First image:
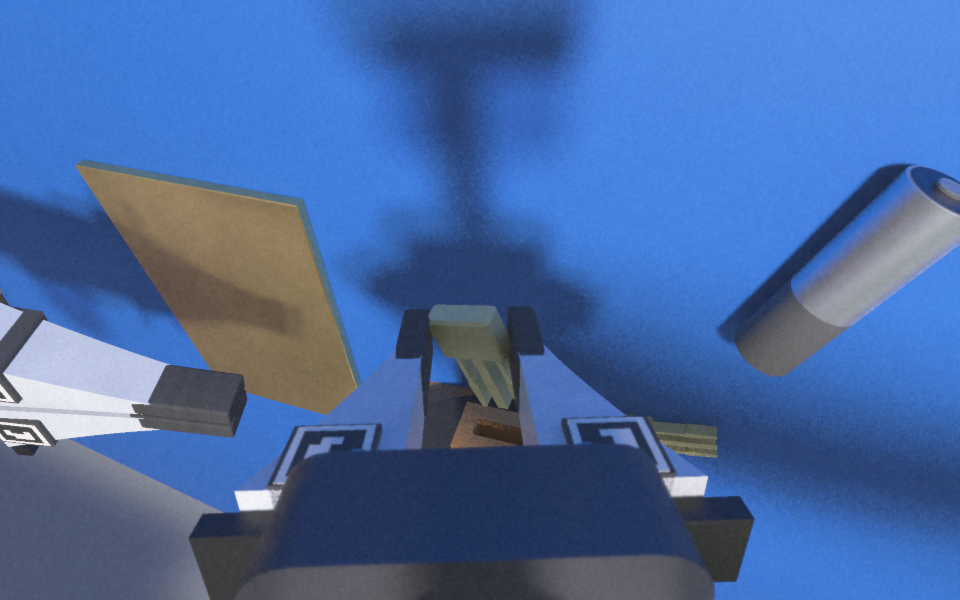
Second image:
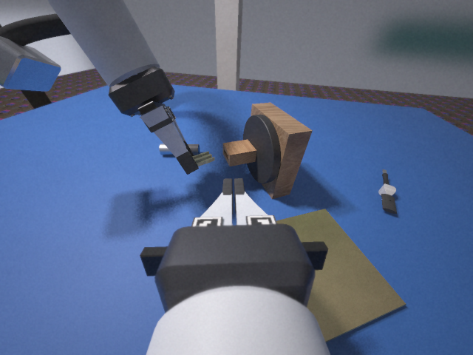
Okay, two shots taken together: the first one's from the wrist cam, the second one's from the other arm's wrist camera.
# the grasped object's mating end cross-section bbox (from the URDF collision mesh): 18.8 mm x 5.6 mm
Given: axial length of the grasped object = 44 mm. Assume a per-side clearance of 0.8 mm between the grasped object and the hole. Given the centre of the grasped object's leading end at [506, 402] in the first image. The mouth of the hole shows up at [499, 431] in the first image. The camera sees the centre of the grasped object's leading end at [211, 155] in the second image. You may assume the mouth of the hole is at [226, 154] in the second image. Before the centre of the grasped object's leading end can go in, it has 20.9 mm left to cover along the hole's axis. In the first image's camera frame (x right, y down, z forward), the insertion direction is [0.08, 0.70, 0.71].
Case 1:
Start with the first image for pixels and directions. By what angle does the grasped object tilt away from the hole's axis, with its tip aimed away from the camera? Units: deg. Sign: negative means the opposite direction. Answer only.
-5
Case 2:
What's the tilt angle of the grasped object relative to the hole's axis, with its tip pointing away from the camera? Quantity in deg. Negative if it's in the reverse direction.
-5
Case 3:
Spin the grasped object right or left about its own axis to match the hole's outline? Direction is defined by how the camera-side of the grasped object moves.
right
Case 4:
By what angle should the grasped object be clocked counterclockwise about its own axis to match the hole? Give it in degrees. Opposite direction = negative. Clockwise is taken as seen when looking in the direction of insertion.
+6
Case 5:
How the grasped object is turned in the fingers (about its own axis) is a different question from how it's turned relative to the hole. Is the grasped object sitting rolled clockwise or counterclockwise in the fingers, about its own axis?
clockwise
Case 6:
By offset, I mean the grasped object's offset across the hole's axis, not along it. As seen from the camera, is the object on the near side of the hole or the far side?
near
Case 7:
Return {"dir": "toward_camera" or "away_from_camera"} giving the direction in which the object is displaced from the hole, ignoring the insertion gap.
{"dir": "toward_camera"}
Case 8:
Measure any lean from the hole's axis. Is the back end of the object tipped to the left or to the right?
left
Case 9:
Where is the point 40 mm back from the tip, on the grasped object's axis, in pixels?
[463, 322]
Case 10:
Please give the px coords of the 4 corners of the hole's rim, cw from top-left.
[477, 418], [528, 429], [523, 446], [471, 434]
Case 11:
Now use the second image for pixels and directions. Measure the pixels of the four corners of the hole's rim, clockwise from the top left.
[224, 148], [228, 156], [228, 160], [224, 153]
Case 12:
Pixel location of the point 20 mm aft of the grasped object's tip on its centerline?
[198, 160]
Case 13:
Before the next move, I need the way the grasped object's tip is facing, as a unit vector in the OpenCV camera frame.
[0.80, -0.37, 0.48]
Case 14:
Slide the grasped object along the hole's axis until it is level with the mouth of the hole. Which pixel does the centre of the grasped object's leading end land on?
[225, 153]
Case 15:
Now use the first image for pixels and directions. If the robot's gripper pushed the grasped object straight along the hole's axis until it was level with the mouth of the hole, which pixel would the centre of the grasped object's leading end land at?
[508, 434]
